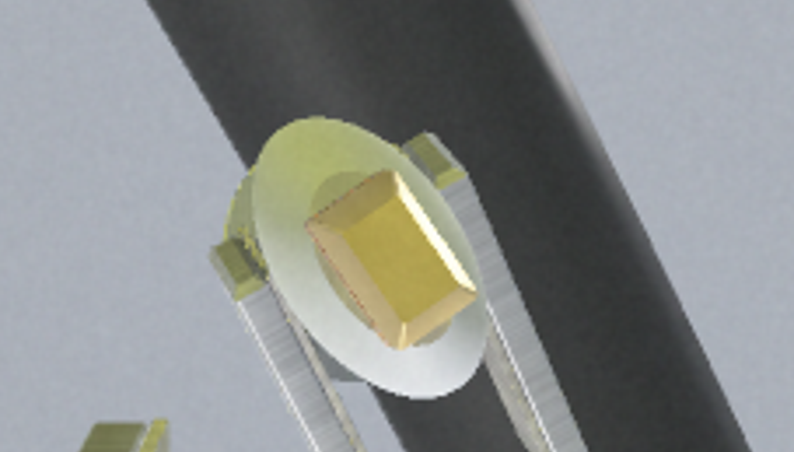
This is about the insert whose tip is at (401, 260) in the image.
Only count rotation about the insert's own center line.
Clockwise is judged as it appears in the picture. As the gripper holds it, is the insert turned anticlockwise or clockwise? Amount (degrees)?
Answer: Anticlockwise, 6°
